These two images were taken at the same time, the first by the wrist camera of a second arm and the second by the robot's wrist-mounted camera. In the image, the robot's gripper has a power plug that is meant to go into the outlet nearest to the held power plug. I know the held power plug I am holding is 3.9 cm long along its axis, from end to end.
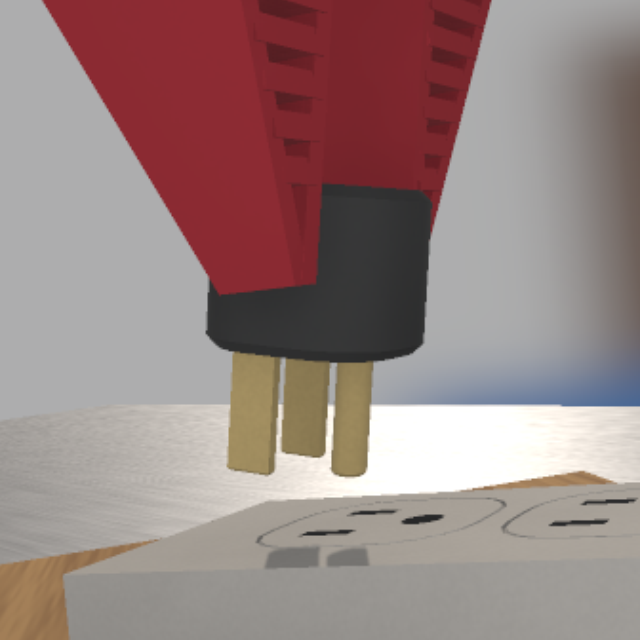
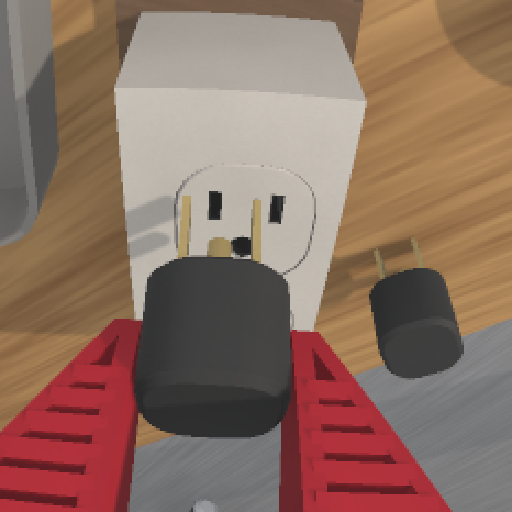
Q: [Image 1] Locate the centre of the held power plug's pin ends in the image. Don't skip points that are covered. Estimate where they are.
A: [310, 468]

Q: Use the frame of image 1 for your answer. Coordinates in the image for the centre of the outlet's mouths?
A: [384, 520]

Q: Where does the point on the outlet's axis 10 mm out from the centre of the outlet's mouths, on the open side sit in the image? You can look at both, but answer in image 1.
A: [376, 448]

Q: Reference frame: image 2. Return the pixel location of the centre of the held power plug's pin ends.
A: [220, 224]

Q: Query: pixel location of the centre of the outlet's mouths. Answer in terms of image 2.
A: [244, 226]

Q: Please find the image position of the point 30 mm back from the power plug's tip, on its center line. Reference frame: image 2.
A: [214, 365]

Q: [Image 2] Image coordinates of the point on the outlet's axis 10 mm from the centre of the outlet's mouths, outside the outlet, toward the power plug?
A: [244, 258]

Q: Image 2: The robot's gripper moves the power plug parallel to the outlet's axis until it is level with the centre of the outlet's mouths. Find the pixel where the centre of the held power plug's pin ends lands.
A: [221, 197]

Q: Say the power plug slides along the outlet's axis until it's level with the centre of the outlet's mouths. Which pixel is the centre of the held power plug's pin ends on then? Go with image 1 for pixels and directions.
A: [317, 531]

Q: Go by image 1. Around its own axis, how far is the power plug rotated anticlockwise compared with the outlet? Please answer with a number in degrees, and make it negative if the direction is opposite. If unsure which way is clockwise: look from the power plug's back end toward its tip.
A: 0

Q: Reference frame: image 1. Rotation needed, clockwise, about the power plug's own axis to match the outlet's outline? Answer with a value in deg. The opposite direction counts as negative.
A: 0

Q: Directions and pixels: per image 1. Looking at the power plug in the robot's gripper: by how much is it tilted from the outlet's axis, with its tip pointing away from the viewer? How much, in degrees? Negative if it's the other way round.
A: 6

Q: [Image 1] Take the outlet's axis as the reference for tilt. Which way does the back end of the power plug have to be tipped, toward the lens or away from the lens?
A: Away from the lens

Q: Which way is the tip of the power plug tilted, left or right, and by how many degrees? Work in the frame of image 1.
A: Left, 9 degrees

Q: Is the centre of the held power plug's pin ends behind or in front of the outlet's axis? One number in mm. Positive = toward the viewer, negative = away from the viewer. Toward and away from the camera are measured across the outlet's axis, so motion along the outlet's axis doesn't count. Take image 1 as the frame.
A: 0.6

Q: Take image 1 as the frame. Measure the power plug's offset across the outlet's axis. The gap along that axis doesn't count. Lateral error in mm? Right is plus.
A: -9.1 mm

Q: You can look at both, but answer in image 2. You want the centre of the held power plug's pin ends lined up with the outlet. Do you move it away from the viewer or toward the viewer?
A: Away
